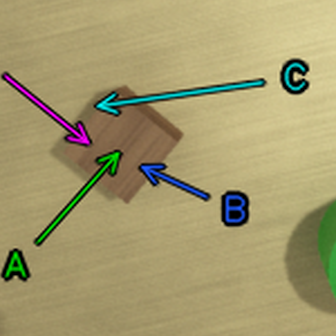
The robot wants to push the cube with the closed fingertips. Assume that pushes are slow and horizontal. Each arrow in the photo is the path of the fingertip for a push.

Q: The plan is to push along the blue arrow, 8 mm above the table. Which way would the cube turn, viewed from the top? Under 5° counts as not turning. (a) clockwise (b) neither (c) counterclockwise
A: a
